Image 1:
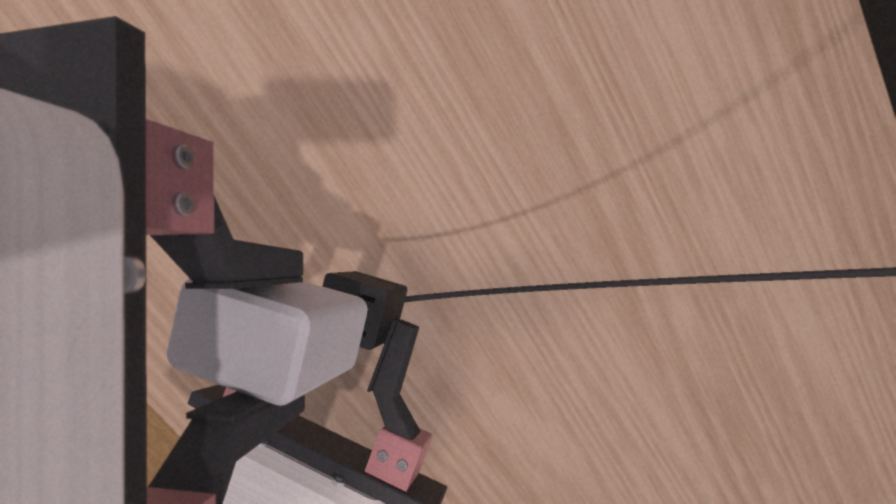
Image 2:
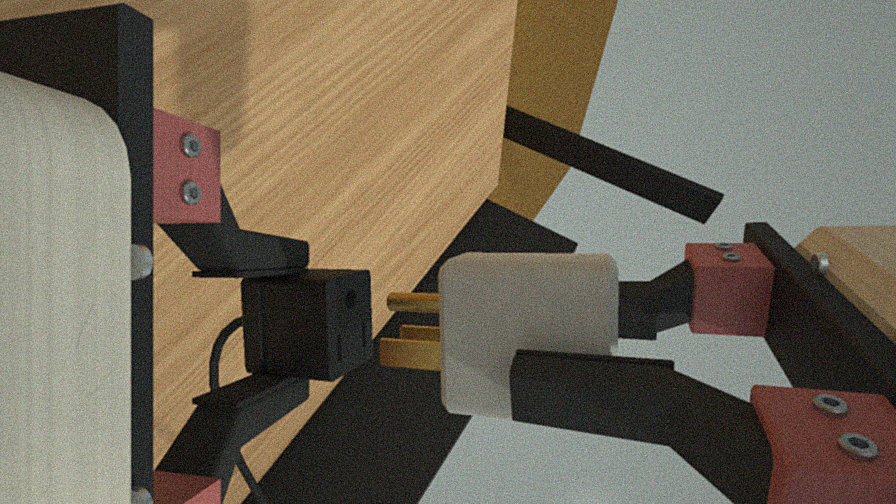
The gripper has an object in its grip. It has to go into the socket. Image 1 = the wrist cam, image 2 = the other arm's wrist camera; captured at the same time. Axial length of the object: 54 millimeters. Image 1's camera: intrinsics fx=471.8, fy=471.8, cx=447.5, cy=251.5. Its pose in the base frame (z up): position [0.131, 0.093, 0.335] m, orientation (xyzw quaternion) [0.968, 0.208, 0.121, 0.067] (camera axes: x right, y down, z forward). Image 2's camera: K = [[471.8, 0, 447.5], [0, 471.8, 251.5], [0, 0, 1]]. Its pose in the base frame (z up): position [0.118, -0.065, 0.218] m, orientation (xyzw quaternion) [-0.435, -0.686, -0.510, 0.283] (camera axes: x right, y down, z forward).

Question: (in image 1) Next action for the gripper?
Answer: It's lined up and straight, so guide it straight in.
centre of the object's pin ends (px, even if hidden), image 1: (335, 314)
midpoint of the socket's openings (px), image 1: (349, 311)
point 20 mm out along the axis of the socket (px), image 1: (323, 317)
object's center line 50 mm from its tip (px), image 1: (241, 338)
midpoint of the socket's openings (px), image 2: (351, 321)
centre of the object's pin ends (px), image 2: (390, 324)
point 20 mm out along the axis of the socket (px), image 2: (423, 326)
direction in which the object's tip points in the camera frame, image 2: [-0.95, -0.01, 0.31]
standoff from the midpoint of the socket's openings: 11 mm
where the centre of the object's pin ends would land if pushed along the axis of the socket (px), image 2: (351, 321)
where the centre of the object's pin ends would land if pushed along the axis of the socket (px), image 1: (349, 310)
